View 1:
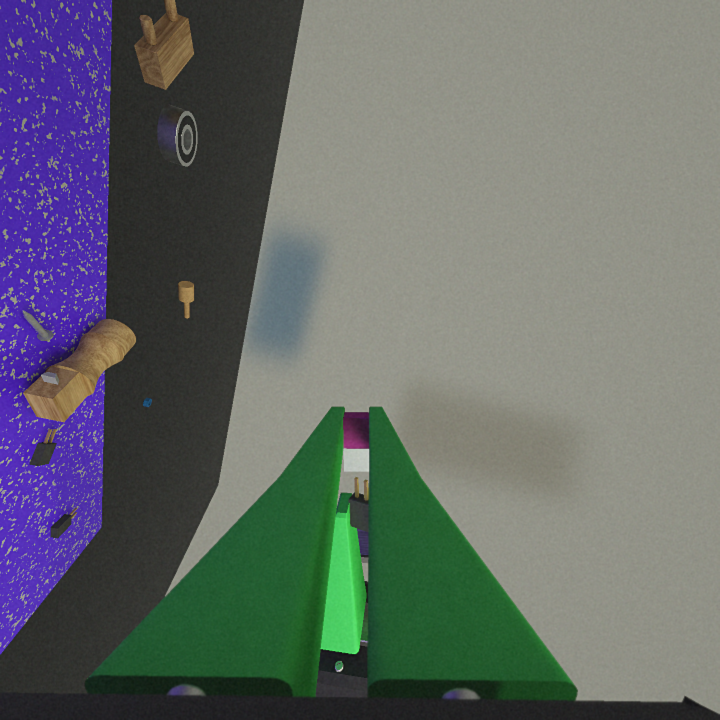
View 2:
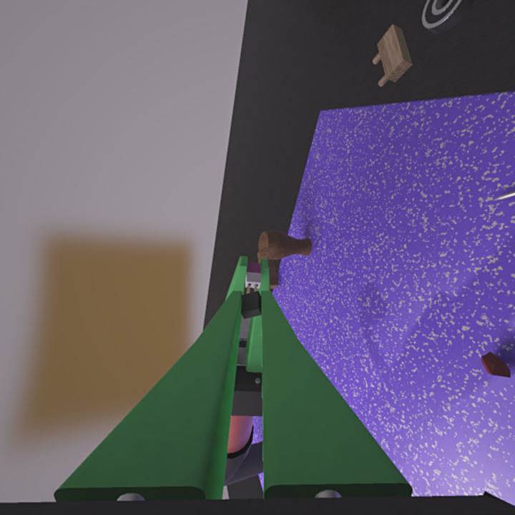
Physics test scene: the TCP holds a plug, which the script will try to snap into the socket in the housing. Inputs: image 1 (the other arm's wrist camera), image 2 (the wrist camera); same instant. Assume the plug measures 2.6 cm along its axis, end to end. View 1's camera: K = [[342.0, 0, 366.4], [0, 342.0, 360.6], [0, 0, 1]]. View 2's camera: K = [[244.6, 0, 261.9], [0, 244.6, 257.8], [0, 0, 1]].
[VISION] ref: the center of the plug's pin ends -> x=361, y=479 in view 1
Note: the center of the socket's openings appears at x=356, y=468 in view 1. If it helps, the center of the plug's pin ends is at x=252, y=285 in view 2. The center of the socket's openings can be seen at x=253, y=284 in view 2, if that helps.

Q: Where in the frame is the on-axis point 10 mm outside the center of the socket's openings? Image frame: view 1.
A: x=356, y=487
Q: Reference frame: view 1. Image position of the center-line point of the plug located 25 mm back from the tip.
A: x=362, y=523
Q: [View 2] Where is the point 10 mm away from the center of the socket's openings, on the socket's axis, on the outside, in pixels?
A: x=253, y=293
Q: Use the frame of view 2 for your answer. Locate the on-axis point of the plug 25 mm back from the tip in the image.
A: x=251, y=312
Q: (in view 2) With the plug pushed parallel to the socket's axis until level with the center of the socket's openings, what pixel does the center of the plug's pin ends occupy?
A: x=252, y=276
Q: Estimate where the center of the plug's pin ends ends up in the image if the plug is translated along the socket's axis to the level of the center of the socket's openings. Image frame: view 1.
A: x=361, y=459
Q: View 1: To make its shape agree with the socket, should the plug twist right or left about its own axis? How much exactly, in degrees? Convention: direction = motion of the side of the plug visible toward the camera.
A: Hard to tell from this view: probably between 8° right and 36° right. A closer look or another angle would help.
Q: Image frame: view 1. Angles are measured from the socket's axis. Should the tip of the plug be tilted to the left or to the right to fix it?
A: The tip should be tilted to the right.
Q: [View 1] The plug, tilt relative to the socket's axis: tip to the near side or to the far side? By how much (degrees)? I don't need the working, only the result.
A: 0°
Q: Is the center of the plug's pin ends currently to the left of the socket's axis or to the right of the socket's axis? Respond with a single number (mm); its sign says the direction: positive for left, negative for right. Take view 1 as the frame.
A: -2.0
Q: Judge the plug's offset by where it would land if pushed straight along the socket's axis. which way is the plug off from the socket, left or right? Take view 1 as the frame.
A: right
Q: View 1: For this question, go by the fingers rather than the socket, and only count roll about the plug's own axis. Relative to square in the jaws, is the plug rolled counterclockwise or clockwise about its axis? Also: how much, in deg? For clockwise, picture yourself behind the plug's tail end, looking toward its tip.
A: Hard to tell from this view: somewhere between 4° clockwise and 24° counterclockwise. A closer look or another angle would help.
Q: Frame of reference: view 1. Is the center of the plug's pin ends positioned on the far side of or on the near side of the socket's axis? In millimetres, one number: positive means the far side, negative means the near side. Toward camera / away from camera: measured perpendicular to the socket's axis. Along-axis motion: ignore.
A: 7.3
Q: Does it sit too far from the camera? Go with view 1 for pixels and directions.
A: Yes.
